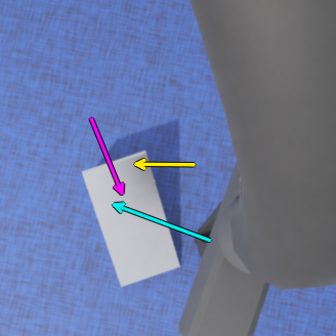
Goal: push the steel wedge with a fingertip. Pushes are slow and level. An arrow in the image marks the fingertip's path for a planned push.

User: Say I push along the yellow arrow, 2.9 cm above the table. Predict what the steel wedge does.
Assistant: It slides, and turns counterclockwise by about 20° (seen from above).
